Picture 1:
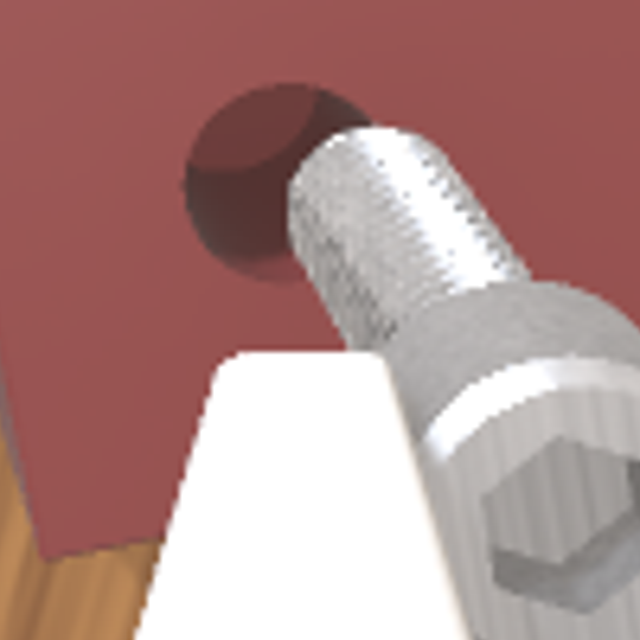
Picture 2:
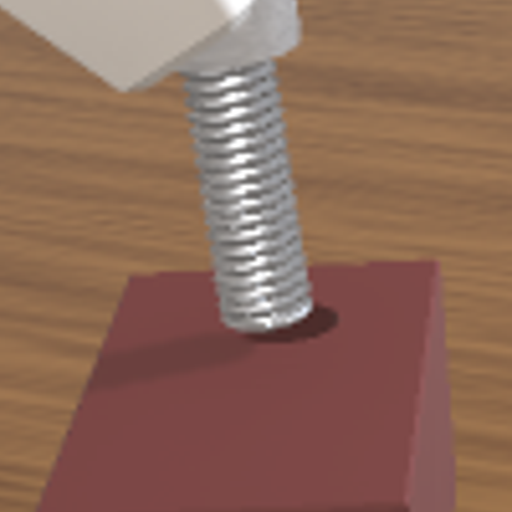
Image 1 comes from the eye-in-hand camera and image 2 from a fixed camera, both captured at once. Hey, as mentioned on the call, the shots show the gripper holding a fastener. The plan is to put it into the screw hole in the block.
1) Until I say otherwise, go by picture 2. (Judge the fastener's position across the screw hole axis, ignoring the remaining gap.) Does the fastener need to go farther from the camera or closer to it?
Farther from the camera, by 3.0 mm.
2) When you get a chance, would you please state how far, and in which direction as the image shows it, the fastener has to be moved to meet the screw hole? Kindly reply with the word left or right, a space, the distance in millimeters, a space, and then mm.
right 1.4 mm
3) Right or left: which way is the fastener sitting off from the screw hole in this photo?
left
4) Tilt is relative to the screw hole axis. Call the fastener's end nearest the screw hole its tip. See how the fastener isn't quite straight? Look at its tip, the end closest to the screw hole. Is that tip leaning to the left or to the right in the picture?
Right
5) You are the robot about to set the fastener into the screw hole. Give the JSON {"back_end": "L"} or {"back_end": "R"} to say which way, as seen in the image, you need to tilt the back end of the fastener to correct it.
{"back_end": "R"}
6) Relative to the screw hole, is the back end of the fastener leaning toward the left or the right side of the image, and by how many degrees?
Toward the left side, 3.0 degrees
